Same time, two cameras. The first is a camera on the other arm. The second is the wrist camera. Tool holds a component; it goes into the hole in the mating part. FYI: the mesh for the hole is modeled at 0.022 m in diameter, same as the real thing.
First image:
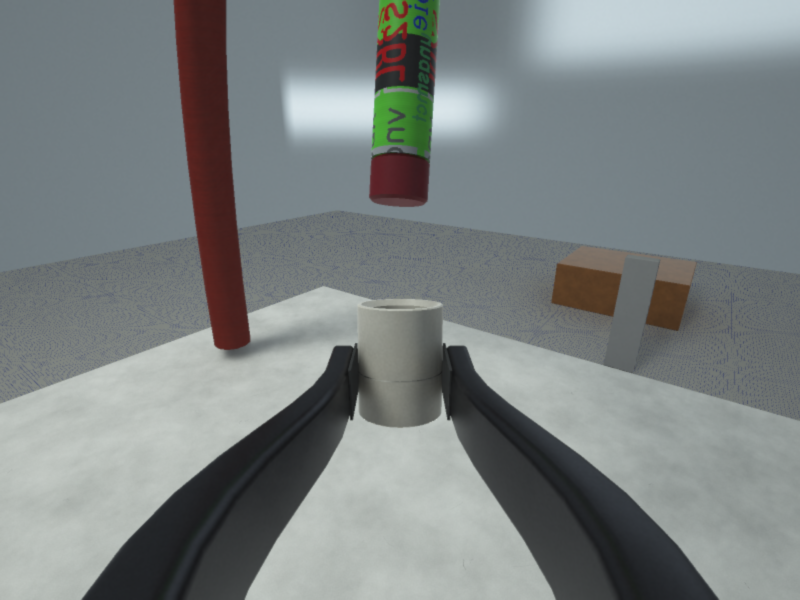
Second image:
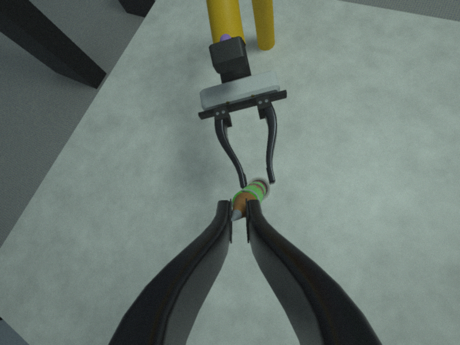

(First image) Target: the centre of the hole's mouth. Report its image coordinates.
[400, 303]
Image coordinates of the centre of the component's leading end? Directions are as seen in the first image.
[398, 202]
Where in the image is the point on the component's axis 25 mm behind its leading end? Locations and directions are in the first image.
[402, 123]
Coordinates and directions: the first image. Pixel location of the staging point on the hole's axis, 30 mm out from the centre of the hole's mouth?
[400, 212]
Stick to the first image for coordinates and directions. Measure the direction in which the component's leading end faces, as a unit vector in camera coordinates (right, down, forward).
[-0.06, 1.00, 0.07]
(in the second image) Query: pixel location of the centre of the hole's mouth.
[258, 189]
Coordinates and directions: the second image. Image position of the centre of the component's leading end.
[257, 189]
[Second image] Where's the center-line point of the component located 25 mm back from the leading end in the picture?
[254, 192]
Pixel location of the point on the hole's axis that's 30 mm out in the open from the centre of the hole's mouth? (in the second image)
[257, 190]
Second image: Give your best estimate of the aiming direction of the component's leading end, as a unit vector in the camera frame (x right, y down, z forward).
[0.20, -0.04, 0.98]
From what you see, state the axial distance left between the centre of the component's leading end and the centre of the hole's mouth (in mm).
33.0 mm
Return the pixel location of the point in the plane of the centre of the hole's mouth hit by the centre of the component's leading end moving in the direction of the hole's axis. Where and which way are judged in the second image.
[258, 188]
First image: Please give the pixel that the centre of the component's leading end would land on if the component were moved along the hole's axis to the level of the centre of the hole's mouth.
[398, 304]
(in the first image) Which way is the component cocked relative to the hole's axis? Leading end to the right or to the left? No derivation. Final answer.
Left
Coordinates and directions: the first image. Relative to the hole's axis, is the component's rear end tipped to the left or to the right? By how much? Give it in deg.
Right, 3 deg
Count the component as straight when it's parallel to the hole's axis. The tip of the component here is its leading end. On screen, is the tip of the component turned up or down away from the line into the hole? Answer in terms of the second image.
up
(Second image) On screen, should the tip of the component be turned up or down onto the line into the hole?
down
